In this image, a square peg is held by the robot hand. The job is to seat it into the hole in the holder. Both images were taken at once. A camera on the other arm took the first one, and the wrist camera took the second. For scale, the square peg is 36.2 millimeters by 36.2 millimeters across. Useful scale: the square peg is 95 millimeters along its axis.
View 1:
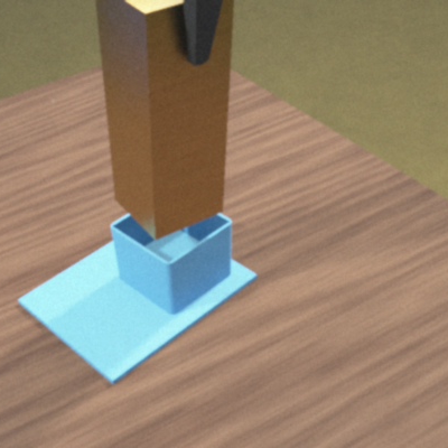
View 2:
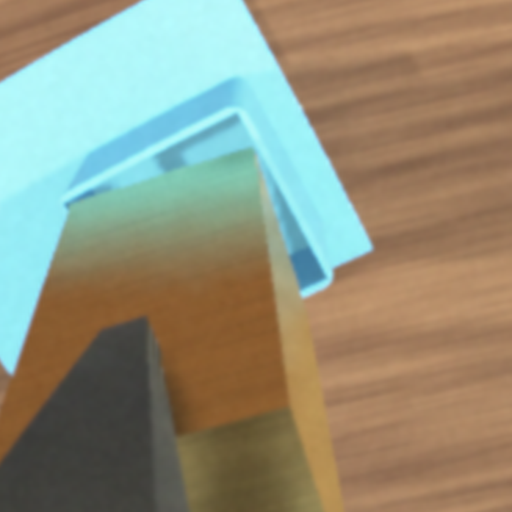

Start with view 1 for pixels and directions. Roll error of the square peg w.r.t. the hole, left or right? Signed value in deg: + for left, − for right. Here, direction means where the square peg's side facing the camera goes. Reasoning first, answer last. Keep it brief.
Across its tip, its midline runs from [134, 219] to [200, 192]
Matched to the hole, that would run from [138, 222] to [195, 189]
So it's rolled about 10° left
Answer: 10
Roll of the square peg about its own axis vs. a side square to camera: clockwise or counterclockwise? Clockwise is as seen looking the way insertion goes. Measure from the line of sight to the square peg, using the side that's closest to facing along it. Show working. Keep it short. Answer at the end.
Across its tip, its midline runs from [134, 219] to [200, 192]
Square to the camera, that would run from [129, 206] to [207, 204]
So it's rolled about 32° counterclockwise
Answer: counterclockwise
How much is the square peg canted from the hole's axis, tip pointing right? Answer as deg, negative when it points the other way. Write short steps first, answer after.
Tip at [168, 205]
50 mm back along its center line: [165, 104]
If it were straight, that would be at [159, 104]
The difference has a component of 6.0 px right
At about 2.46 px/mm, that's 6.0 / 2.46 = 2.4 mm
Its tail end leans asin(2.4 / 50) = 3° that way, so its tip points left
Answer: -3
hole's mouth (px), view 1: [170, 223]
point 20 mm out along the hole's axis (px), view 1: [167, 188]
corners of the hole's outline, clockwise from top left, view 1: [111, 225], [172, 189], [230, 221], [168, 262]
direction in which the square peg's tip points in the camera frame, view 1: [0.03, 0.67, 0.74]
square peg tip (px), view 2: [191, 258]
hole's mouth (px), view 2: [196, 239]
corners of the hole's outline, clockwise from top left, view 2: [62, 202], [237, 110], [328, 278], [160, 357]
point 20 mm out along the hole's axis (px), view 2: [190, 276]
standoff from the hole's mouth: 10.6 mm
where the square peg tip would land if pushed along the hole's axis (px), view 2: [194, 239]
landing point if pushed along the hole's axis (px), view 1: [169, 224]
